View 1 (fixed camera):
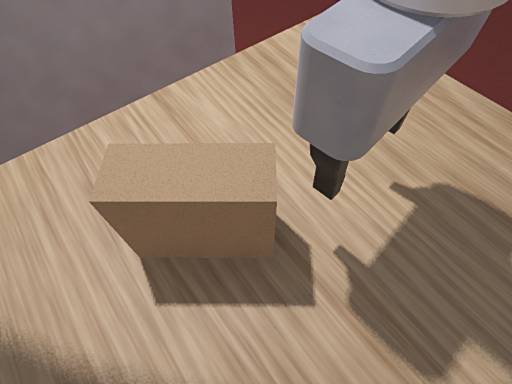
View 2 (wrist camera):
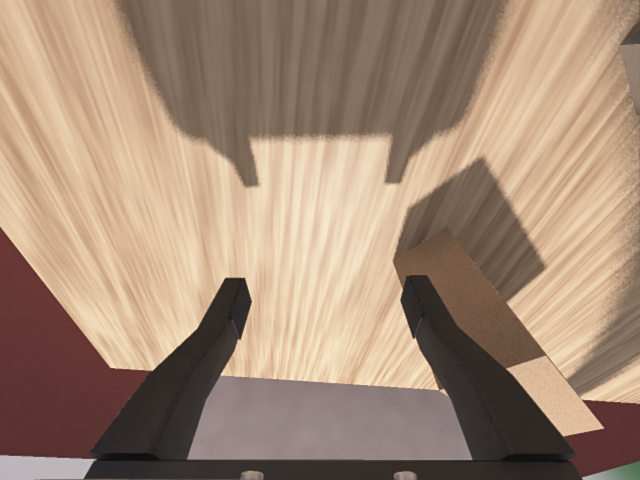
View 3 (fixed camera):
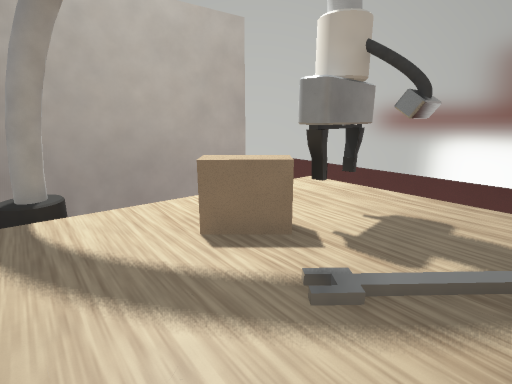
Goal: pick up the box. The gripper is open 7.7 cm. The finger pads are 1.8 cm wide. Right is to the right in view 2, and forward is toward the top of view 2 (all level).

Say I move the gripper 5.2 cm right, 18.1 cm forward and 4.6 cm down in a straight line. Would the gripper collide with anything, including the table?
No
